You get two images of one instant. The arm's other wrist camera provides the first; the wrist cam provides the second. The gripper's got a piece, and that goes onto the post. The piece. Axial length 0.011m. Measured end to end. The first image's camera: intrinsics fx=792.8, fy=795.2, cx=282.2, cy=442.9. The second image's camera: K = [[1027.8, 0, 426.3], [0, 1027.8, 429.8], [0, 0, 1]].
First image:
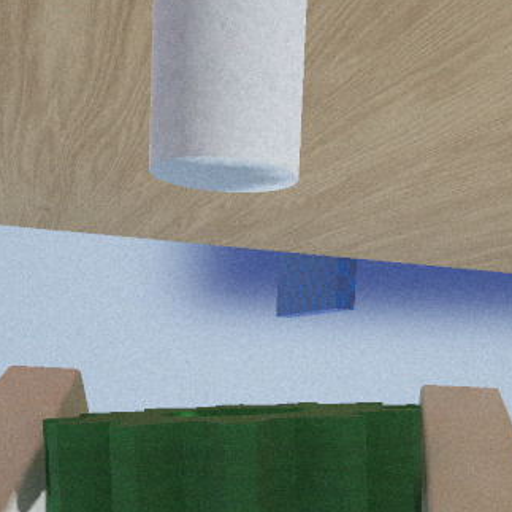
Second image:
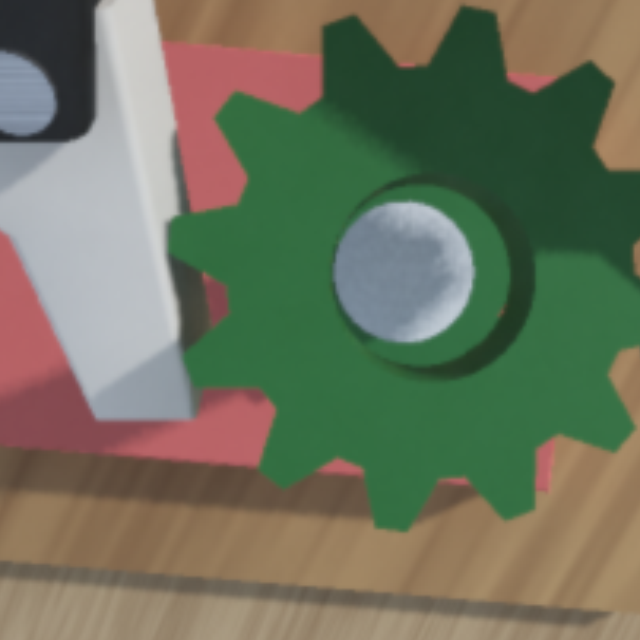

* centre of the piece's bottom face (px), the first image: (234, 411)
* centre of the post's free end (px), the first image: (224, 175)
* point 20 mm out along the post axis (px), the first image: (215, 402)
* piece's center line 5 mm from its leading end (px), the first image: (236, 466)
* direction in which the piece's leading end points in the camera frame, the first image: [-0.04, -1.00, -0.09]
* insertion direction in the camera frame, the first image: [0.04, -0.99, -0.10]
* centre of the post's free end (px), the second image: (403, 272)
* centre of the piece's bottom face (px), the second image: (421, 276)
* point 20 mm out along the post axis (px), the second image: (397, 276)
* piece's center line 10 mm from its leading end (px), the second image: (432, 279)
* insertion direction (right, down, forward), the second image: [0.00, -0.17, 0.99]
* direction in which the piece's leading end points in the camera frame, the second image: [-0.08, -0.16, 0.98]
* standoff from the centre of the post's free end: 21 mm
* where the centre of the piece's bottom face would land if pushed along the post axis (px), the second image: (422, 272)
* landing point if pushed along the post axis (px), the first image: (243, 176)

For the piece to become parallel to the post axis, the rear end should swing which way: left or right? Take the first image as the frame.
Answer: left

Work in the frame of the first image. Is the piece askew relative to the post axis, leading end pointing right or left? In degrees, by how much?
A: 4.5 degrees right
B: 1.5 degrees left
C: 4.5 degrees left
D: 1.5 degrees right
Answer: C

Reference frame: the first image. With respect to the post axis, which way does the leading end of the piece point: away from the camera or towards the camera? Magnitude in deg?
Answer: away, 0.8 degrees

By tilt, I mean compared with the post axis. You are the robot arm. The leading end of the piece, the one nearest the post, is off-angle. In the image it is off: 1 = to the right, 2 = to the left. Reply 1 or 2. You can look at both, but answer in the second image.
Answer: 2

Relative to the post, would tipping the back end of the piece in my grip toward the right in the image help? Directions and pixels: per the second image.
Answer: No
